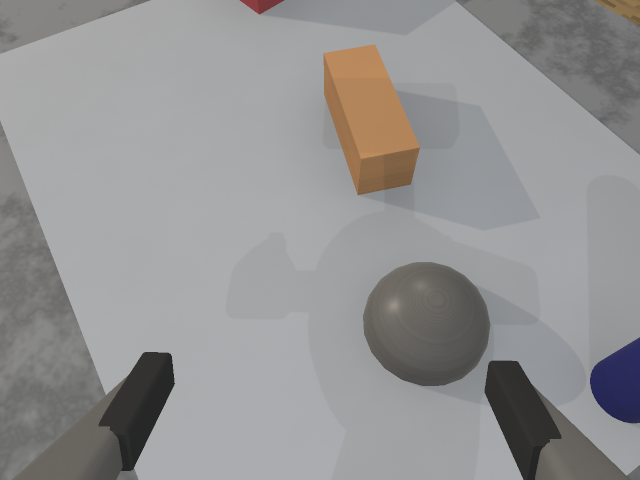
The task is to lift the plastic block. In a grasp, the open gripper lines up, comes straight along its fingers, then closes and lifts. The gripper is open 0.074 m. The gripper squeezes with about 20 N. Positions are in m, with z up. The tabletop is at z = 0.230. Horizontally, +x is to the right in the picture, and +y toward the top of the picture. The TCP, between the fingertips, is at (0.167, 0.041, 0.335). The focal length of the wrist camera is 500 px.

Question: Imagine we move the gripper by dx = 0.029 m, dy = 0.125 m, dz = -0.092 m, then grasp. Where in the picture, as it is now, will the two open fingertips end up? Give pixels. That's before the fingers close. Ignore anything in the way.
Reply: (310, 179) and (453, 181)

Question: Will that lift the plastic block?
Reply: No
